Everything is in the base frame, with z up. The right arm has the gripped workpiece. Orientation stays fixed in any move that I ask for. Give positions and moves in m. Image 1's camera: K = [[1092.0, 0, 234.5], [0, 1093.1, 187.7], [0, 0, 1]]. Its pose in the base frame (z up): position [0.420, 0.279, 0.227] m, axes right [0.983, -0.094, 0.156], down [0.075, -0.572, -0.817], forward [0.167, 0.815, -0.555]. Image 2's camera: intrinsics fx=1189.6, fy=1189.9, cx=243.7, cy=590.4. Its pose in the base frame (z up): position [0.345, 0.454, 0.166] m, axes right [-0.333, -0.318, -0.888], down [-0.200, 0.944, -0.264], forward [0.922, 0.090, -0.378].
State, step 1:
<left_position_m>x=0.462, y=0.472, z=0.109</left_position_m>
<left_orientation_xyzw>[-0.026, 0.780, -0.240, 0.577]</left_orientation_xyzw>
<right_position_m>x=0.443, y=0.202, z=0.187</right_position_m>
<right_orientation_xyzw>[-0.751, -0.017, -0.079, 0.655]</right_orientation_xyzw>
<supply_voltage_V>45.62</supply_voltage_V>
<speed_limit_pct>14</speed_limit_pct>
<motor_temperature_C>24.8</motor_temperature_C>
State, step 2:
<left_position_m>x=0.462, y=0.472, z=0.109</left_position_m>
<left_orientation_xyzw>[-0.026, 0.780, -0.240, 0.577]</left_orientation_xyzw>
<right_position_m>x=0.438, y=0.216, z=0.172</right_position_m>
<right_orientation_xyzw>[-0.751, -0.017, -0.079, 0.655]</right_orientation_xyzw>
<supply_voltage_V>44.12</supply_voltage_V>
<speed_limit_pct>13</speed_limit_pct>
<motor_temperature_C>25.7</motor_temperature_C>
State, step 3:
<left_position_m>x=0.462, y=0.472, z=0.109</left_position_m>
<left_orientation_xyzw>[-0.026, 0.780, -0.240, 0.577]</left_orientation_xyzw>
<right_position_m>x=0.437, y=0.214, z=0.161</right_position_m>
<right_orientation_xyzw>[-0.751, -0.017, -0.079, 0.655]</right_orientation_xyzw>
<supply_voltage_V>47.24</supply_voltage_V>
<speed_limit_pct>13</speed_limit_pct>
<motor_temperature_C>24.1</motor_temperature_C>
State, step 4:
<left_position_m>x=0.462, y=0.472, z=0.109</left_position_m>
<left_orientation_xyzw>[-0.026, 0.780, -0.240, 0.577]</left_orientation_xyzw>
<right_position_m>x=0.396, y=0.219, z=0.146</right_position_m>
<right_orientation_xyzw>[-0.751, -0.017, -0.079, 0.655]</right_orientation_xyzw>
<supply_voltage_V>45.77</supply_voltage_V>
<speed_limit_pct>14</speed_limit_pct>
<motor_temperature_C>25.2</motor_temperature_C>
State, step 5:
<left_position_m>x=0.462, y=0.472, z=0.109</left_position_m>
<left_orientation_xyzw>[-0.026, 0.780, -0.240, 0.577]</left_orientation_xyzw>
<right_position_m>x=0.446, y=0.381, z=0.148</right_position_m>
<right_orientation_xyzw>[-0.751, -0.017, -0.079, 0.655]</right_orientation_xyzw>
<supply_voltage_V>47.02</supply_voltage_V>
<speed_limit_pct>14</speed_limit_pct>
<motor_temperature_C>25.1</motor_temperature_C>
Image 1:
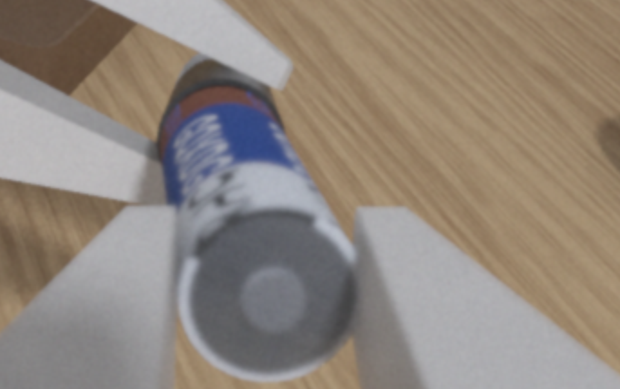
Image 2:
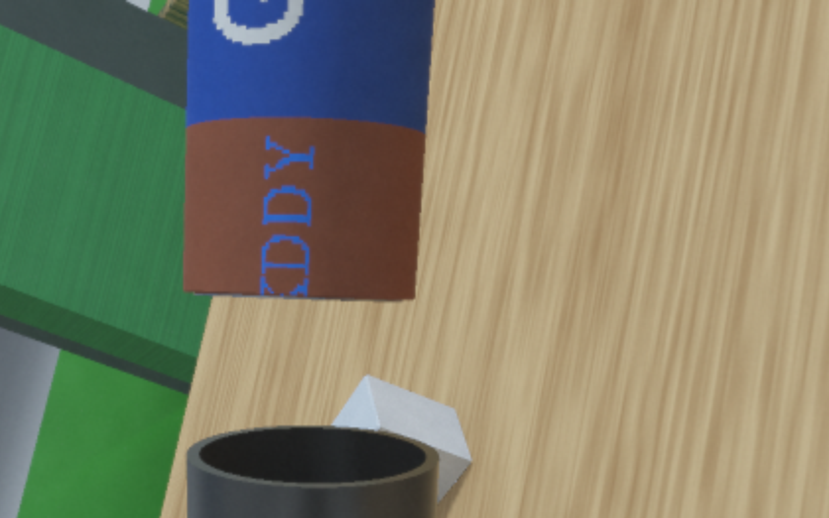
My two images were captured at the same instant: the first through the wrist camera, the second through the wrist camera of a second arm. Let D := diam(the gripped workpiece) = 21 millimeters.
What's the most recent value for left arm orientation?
[-0.026, 0.780, -0.240, 0.577]
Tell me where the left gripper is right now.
x=0.462, y=0.472, z=0.109
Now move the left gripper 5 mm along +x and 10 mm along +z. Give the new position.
x=0.467, y=0.472, z=0.119
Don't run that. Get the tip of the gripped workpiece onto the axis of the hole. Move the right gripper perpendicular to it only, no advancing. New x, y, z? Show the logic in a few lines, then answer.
Now at x=0.446, y=0.381, z=0.148
Move by x=0.000, y=-0.001, z=-0.002
x: 0.446 + 0.000 = 0.446
y: 0.381 - 0.001 = 0.380
z: 0.148 - 0.002 = 0.146
Answer: x=0.446, y=0.380, z=0.146
